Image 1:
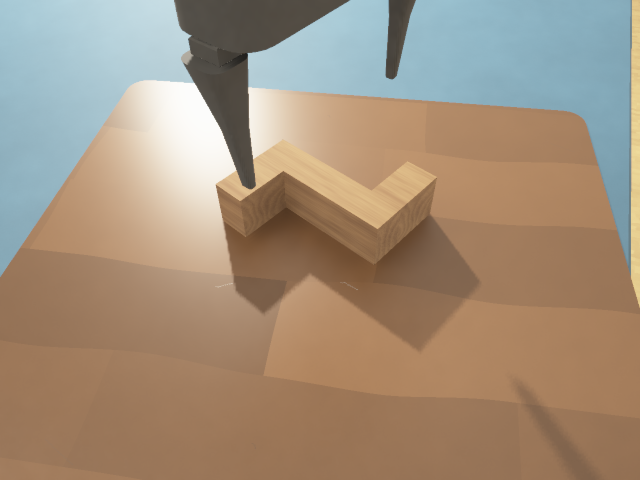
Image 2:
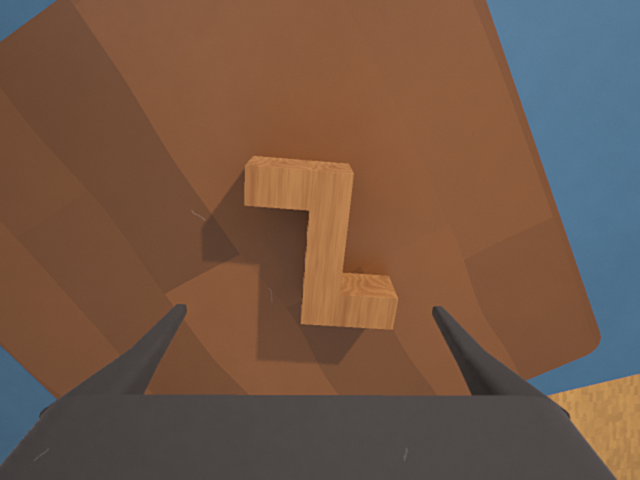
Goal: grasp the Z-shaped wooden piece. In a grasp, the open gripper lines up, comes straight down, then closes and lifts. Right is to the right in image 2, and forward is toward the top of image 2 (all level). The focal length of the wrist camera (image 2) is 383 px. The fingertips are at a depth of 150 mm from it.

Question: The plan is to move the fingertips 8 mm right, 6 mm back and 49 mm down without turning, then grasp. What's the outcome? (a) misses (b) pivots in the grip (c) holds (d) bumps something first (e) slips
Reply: c

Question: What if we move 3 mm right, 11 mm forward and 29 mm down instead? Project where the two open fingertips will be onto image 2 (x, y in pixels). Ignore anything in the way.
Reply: (210, 253) and (422, 255)

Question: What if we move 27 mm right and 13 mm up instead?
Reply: (251, 326) and (516, 328)

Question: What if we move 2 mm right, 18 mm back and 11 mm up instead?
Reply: (189, 364) and (440, 366)

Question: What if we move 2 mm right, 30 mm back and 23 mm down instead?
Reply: (214, 337) and (416, 338)

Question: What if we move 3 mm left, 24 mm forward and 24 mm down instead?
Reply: (191, 229) and (415, 232)

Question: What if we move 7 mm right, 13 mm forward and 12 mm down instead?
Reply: (208, 264) and (443, 267)

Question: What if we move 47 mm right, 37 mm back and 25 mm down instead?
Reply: (308, 346) and (504, 348)

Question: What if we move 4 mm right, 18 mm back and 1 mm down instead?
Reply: (203, 346) and (437, 347)
